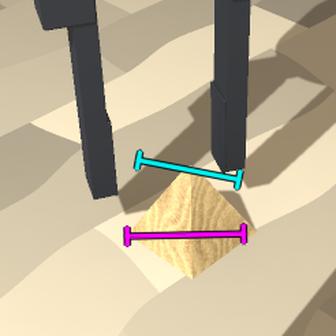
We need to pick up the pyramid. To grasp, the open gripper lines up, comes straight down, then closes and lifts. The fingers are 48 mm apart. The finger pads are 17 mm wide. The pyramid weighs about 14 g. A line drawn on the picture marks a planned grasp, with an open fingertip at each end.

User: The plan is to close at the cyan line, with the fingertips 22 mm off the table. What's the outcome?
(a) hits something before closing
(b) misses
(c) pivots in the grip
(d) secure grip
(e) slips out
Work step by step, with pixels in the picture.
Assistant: Open fingertips: (138, 160) and (238, 179)
Way in: clear.
The fingers overlap it by 6 mm from their tips.
They meet a corner or a slope.
That's too steep for friction to hold.
Answer: e
